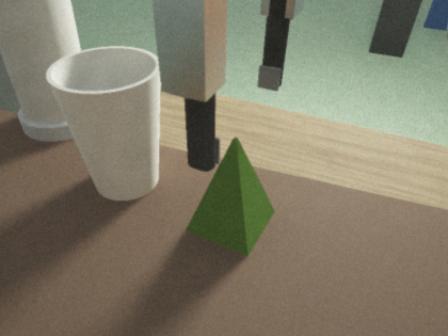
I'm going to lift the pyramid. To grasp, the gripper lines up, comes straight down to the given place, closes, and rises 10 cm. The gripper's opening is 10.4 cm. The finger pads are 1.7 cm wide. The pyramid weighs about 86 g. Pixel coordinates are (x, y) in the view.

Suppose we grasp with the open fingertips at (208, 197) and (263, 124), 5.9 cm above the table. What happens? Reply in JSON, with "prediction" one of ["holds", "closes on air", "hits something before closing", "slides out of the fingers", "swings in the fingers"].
{"prediction": "holds"}
